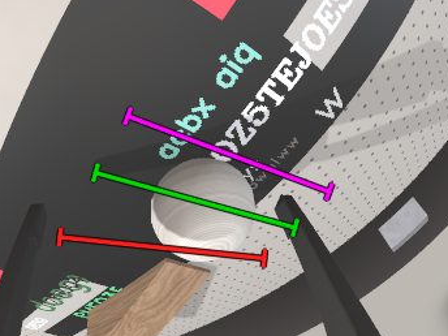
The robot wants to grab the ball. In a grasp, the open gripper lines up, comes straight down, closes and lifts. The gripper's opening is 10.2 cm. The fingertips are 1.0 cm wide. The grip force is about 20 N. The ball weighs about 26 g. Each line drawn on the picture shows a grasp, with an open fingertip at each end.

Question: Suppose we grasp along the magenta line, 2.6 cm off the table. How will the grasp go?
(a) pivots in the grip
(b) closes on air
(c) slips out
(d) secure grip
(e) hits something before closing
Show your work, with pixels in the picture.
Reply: Open fingertips: (127, 116) and (329, 191)
Way in: clear.
Between the pads: nothing. They close 0.4 cm to the side of it.
Answer: b
